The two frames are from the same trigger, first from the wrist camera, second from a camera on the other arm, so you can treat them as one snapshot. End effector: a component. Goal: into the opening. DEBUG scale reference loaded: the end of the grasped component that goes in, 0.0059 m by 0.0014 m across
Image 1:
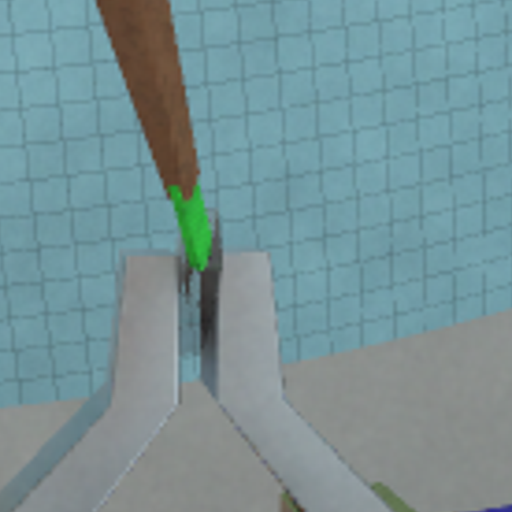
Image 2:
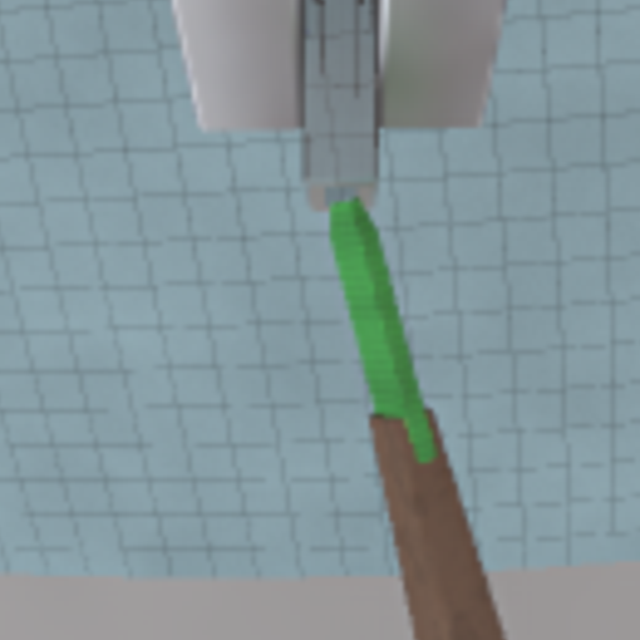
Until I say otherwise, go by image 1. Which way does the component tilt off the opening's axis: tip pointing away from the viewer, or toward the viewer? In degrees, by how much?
toward, 8.7 degrees

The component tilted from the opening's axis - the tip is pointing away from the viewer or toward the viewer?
toward

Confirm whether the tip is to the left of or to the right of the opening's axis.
right

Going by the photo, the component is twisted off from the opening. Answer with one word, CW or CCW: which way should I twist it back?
CCW

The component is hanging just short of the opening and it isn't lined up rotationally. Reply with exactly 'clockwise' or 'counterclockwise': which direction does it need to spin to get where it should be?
counterclockwise

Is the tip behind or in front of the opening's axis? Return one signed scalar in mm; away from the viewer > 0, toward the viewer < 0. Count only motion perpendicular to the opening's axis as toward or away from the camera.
-4.4

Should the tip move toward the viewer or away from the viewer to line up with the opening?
away

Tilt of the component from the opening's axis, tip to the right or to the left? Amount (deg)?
right, 16.5 degrees

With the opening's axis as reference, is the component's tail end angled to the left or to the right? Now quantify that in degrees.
left, 16.5 degrees

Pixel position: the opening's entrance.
(202, 236)

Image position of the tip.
(203, 261)

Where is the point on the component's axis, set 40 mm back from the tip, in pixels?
(138, 12)

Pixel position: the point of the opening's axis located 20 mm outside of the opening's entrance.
(218, 147)

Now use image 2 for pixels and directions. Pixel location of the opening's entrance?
(341, 197)

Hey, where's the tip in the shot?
(344, 201)

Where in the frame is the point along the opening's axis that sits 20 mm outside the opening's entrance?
(343, 497)

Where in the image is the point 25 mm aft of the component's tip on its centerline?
(440, 569)

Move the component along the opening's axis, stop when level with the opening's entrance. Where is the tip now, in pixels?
(344, 183)

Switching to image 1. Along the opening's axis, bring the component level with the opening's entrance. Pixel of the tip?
(203, 265)

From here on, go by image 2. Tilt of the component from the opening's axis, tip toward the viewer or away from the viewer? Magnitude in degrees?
toward, 12.2 degrees

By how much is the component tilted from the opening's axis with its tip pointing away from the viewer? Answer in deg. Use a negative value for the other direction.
-12.2
